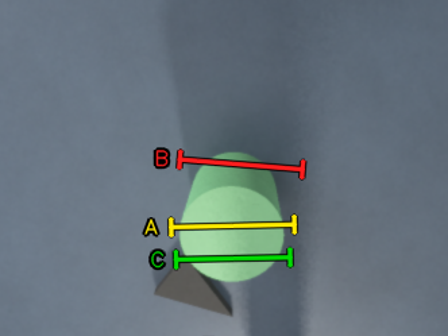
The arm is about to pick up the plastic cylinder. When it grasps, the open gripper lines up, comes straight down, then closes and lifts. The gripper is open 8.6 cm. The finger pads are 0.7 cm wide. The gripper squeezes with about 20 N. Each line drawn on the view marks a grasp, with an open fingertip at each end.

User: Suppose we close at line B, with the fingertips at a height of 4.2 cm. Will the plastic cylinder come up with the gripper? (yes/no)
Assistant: no
